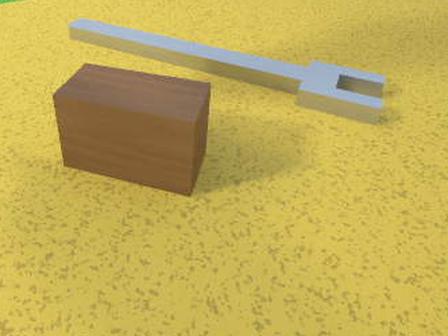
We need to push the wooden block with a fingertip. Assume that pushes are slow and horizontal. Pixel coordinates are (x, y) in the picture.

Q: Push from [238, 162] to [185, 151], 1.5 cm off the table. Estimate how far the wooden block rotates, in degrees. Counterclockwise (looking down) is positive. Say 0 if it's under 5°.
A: 0

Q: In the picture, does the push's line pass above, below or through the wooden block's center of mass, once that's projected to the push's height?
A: Through it

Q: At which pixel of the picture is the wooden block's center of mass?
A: [135, 126]

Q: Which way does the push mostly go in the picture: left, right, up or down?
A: left
